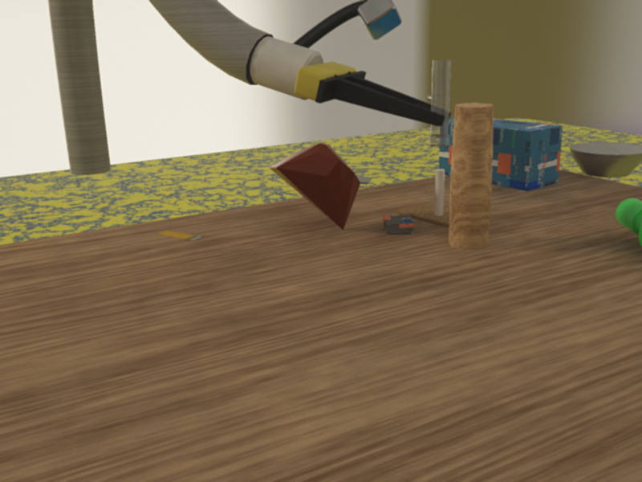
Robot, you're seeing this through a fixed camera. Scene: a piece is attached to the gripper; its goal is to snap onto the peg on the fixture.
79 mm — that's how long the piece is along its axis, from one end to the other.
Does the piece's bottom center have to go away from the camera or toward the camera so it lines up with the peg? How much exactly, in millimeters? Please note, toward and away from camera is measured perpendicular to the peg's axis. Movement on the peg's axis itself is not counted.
Unclear from this view: somewhere between 15.0 mm toward and 5.0 mm away. I'd look again from closer, or from another side.

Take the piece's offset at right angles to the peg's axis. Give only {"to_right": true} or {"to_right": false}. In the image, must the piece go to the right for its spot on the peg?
{"to_right": true}

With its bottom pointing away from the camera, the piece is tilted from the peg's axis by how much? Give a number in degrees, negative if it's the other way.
-3.0

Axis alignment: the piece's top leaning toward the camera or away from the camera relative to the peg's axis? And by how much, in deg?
Away, 3.0°
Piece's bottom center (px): (439, 145)
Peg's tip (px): (440, 169)
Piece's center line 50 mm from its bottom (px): (440, 92)
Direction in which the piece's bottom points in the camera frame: [0.01, 0.97, 0.26]
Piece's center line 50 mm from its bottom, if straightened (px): (440, 92)
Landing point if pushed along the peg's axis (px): (438, 169)
